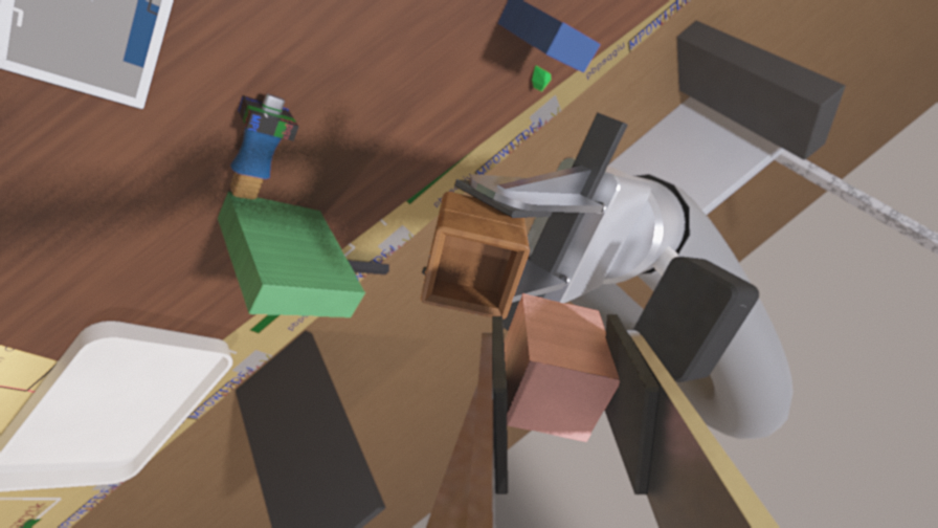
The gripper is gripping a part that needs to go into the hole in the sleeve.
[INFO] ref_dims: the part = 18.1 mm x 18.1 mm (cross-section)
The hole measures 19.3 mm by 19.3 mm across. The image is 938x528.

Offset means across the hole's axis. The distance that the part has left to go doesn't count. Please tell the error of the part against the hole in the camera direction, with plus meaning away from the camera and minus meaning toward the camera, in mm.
+5.4 mm
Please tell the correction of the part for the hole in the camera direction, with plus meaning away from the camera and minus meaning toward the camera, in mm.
-5.4 mm
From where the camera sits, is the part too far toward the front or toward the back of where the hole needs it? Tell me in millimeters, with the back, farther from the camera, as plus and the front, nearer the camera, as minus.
+5.4 mm
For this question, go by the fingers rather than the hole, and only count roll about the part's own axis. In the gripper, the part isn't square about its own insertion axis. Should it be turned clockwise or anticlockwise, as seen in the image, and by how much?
anticlockwise, 17°
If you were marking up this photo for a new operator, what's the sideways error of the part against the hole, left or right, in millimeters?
Right, 17.7 mm
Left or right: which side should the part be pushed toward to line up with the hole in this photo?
left
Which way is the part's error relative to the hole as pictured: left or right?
Right
